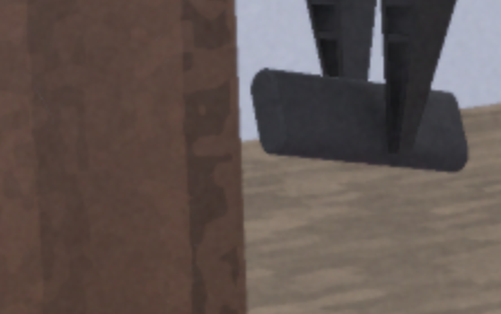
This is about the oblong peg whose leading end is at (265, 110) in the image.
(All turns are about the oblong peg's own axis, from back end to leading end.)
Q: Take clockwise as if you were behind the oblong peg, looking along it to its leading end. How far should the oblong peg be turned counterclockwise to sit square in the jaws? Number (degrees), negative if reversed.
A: 24
